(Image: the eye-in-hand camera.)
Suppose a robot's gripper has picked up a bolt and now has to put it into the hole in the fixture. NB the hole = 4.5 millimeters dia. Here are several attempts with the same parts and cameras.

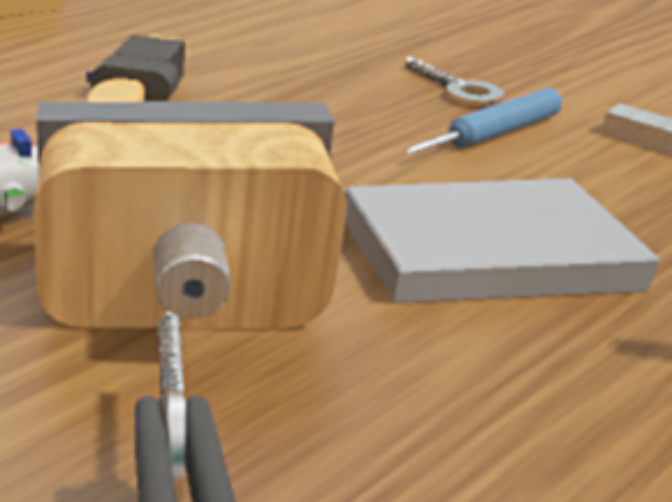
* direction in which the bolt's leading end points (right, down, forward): [0.04, -0.58, 0.82]

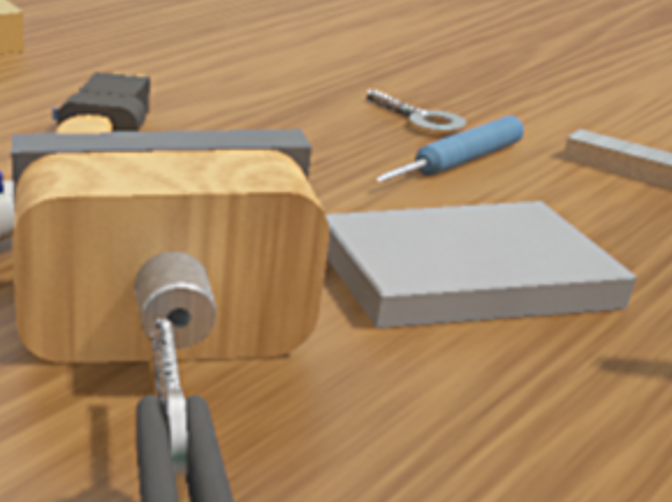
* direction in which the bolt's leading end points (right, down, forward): [0.00, -0.53, 0.85]

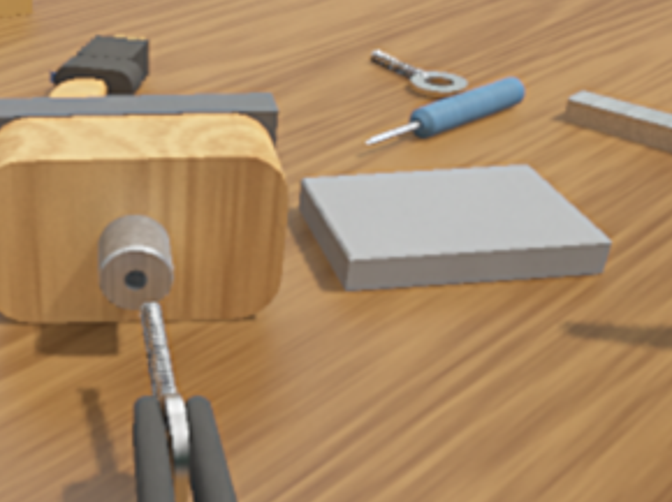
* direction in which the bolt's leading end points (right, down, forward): [-0.07, -0.66, 0.75]

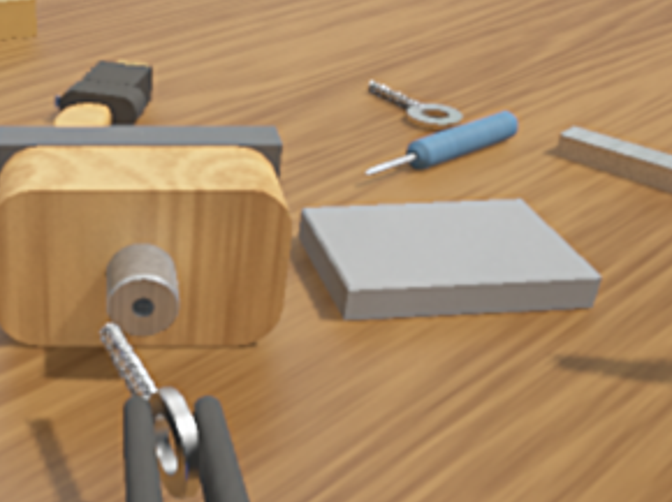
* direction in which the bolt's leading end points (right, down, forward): [-0.30, -0.50, 0.81]

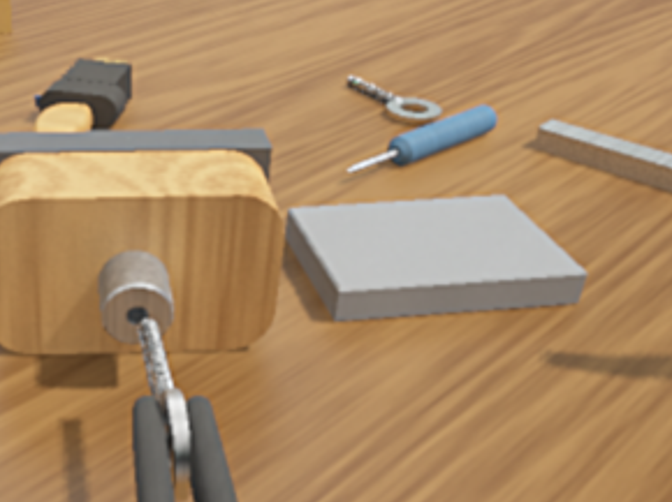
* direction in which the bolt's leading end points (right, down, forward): [-0.08, -0.53, 0.84]

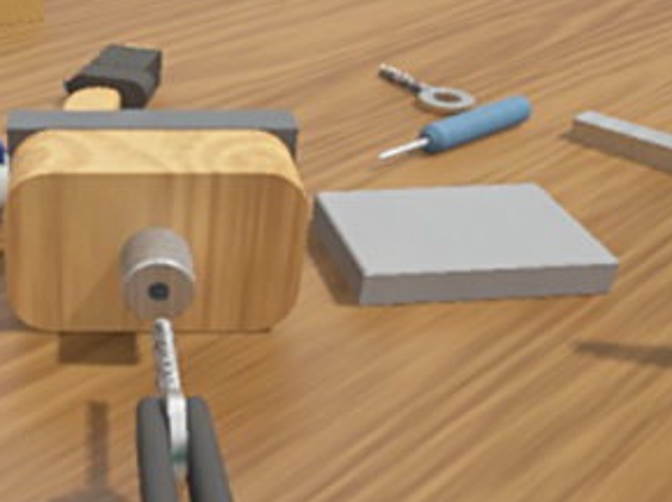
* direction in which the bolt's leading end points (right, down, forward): [0.00, -0.53, 0.85]

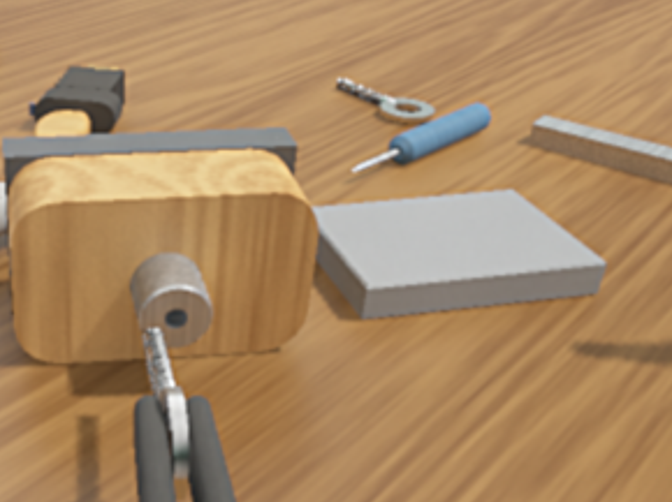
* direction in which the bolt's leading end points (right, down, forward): [-0.05, -0.47, 0.88]

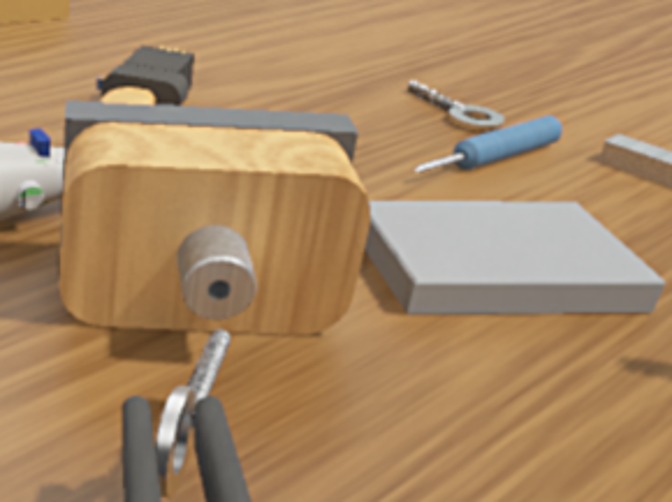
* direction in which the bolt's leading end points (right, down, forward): [0.33, -0.46, 0.83]
